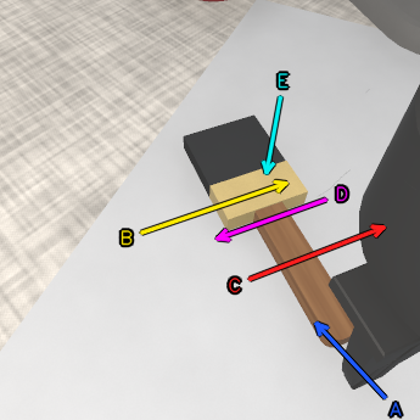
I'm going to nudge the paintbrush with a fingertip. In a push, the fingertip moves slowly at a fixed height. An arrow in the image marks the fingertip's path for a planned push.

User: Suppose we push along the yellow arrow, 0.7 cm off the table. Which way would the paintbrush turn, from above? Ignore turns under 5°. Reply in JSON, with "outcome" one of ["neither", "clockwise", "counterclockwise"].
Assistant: {"outcome": "clockwise"}
